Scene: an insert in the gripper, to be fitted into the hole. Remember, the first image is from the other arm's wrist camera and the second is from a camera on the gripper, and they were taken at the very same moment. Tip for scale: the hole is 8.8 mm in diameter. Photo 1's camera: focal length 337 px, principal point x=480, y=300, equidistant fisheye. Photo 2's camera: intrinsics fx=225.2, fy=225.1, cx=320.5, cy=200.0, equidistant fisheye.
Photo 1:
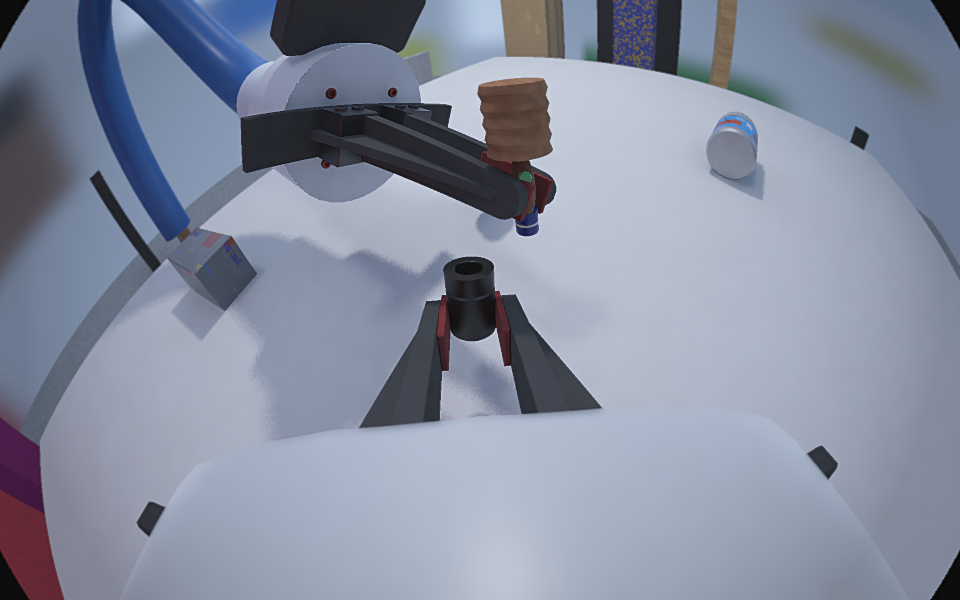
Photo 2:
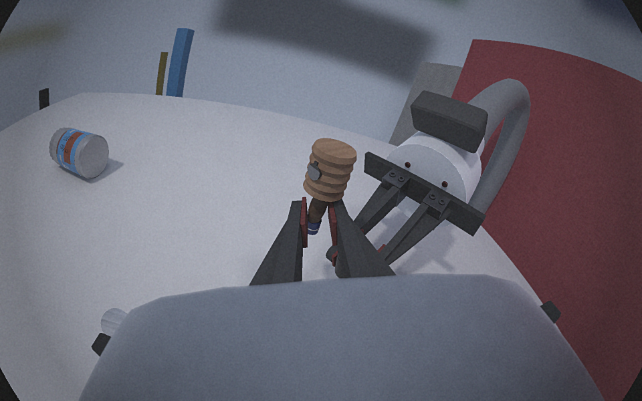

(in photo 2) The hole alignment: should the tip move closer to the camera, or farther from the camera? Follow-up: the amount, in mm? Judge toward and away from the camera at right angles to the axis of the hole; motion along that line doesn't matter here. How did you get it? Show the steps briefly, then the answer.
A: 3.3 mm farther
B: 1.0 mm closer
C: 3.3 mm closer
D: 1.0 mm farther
Photo 2: tip at x=311, y=230, hole at x=353, y=247
Photo 1: tip at x=527, y=230, hole at x=468, y=267
Let g be the gap along the axis, d the offset away from photo 2's camera, and s the offset to the right in photo 2
s ≈ -23.8 mm
In photo 2 it looks 3.9 mm out along the axis: 0.65 g + 0.76 d + 0.11 s = 3.9
In photo 1 it looks 11.1 mm out along the axis: 0.88 g - 0.36 d - 0.29 s = 11.1
Solving: g = 6.1 mm, d = 3.3 mm
Answer: C

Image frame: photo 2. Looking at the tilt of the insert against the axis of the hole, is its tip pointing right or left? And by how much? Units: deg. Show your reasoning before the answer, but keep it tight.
Tip at x=311, y=230
30 mm back along its center line: x=324, y=185
If it were straight, that would be at x=312, y=184
The difference has a component of 11.7 px right
At about 2.18 px/mm, that's 11.7 / 2.18 = 5.4 mm
Its rear end leans asin(5.4 / 30) = 10° that way, so its tip points left
Answer: 10° left

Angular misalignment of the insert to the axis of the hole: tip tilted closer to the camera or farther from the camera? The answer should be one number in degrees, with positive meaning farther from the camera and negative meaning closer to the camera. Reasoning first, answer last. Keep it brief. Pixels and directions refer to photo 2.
Tip at x=311, y=230
30 mm back along its center line: x=324, y=185
If it were straight, that would be at x=312, y=184
The difference has a component of 1.7 px farther from the camera
At about 1.27 px/mm, that's 1.7 / 1.27 = 1.3 mm
Its rear end leans asin(1.3 / 30) = 2° that way, so its tip points closer to the camera
Answer: -2

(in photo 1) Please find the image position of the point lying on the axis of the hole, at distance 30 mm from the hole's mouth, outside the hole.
x=461, y=171

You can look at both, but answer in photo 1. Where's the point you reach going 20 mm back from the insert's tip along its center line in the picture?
x=522, y=176

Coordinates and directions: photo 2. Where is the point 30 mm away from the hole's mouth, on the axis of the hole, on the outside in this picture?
x=362, y=206

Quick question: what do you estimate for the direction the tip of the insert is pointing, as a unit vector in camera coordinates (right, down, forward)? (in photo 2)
[-0.23, 0.77, 0.60]

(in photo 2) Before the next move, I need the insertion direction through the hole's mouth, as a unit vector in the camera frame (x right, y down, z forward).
[-0.05, 0.78, 0.63]

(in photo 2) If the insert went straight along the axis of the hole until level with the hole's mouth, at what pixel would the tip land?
x=311, y=237

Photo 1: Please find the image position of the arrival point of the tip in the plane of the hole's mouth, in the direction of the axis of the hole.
x=527, y=246
